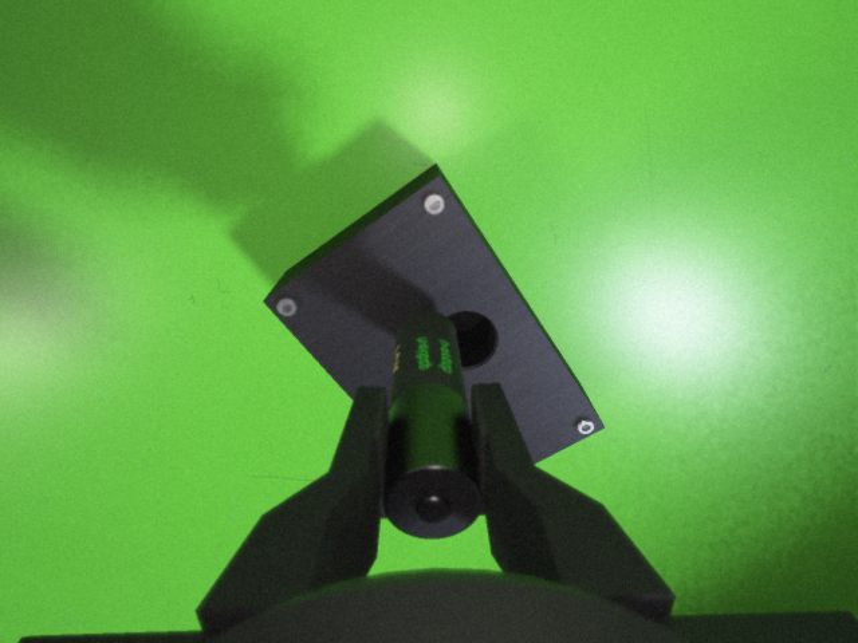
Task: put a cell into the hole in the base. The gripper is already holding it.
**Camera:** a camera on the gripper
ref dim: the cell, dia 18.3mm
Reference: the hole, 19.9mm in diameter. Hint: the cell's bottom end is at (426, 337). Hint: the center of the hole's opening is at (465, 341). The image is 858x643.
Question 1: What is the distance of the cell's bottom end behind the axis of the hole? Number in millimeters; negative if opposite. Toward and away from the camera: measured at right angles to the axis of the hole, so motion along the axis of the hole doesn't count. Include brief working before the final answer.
Tip at (426, 337), hole at (465, 341)
Gap along the axis ≈ 8.5 mm
Pushed straight in, it lands at (425, 325)
Its miss has a component of 20.3 px toward the viewer
Scale that way ≈ 2.79 px/mm
Offset = 20.3 / 2.79 = 7.3 mm
Answer: -7.3
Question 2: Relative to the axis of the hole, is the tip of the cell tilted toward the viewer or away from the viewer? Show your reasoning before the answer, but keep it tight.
Tip at (426, 337)
50 mm back along its center line: (430, 450)
If it were straight, that would be at (429, 445)
The difference has a component of 5.0 px away from the viewer
At about 3.82 px/mm, that's 5.0 / 3.82 = 1.3 mm
Its tail end leans asin(1.3 / 50) = 1° that way, so its tip points toward the viewer
Answer: Toward
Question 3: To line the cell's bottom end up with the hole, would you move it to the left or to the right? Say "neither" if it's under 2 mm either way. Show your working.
Tip at (426, 337), hole at (465, 341)
Gap along the axis ≈ 8.5 mm
Pushed straight in, it lands at (425, 325)
Its miss has a component of 37.2 px to the left
Scale that way ≈ 3.12 px/mm
Offset = 37.2 / 3.12 = 11.9 mm
Answer: Right
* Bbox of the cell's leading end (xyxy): [396, 310, 456, 363]
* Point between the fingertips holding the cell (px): (430, 424)
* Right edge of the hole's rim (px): (495, 338)
